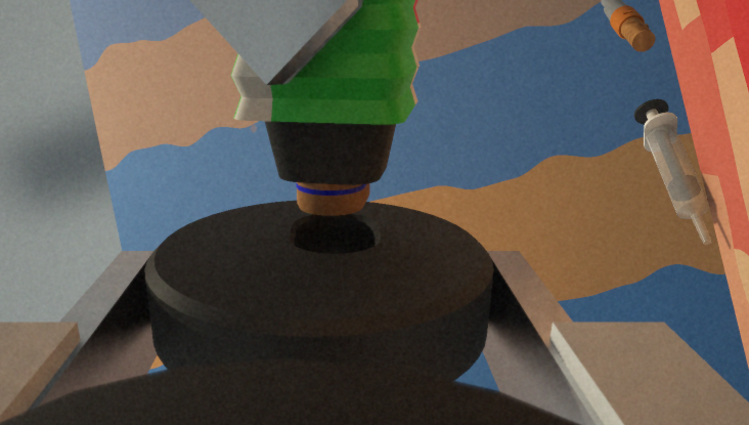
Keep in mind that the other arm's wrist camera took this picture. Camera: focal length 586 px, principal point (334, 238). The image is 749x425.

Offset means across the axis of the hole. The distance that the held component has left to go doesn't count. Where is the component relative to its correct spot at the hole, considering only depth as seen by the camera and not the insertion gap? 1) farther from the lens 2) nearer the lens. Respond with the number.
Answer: 1
